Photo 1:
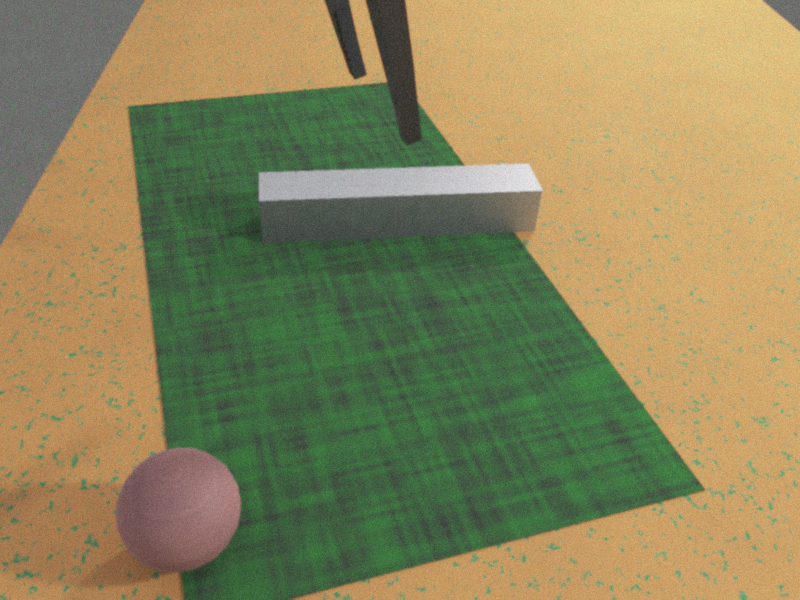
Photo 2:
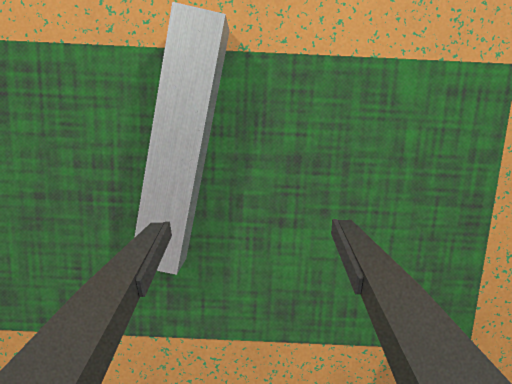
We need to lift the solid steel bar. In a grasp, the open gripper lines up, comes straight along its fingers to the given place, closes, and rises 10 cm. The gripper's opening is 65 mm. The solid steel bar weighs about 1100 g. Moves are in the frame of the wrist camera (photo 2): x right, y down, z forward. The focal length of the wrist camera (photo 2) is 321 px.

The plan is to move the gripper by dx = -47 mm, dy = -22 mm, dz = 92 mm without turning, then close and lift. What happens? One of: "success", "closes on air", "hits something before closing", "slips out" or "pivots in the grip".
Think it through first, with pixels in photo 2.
Open fingertips: (138, 181) and (232, 179)
Their height above the table: 8 mm
Way in: clear.
The fingers overlap it by 22 mm from their tips.
Width at the pads: 33 mm
Once gripped, the pads press on it about 10° from head-on.
Weight: about 1100 g
Center of mass: (180, 147)
That's more twist than the pads can resist.
Answer: pivots in the grip

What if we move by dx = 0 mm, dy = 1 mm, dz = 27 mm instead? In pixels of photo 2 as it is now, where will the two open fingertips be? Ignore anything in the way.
(185, 224) and (318, 222)

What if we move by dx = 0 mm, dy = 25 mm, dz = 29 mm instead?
(186, 271) and (317, 269)

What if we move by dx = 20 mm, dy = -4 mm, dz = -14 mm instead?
(215, 222) and (394, 220)

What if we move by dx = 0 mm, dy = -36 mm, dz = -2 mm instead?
(169, 137) and (332, 135)

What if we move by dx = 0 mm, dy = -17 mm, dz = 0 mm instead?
(171, 187) and (331, 185)

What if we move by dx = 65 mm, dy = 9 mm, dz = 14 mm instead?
(322, 245) and (467, 243)

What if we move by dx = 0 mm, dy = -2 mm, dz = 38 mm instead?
(189, 216) and (313, 215)
